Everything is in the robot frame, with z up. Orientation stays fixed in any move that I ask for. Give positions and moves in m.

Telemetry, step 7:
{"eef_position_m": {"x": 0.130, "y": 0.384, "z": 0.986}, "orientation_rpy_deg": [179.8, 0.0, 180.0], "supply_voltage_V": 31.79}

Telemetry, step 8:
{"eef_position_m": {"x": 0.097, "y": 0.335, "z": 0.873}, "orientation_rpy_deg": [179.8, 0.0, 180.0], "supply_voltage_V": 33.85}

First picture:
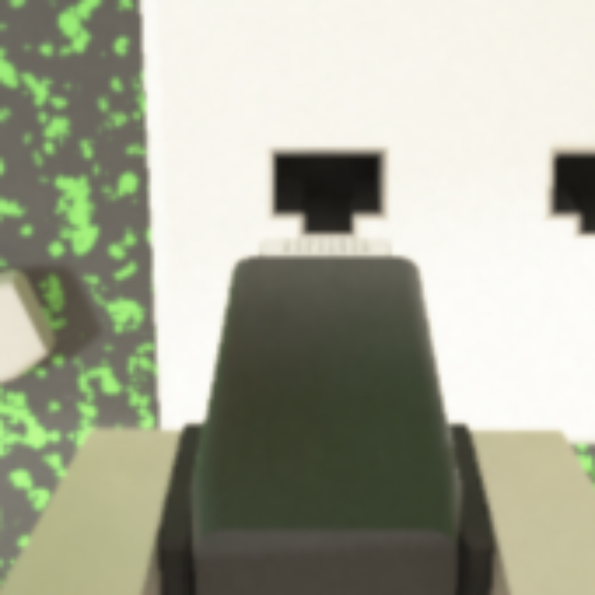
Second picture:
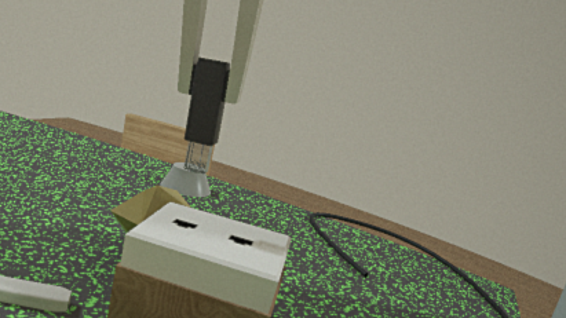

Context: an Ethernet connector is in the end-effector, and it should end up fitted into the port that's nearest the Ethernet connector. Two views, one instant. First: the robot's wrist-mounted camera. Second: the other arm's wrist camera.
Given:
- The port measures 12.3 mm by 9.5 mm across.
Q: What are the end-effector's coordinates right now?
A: {"x": 0.097, "y": 0.335, "z": 0.873}

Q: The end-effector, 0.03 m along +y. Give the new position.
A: {"x": 0.097, "y": 0.365, "z": 0.873}

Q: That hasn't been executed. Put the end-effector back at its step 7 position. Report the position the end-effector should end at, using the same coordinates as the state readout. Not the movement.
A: {"x": 0.130, "y": 0.384, "z": 0.986}
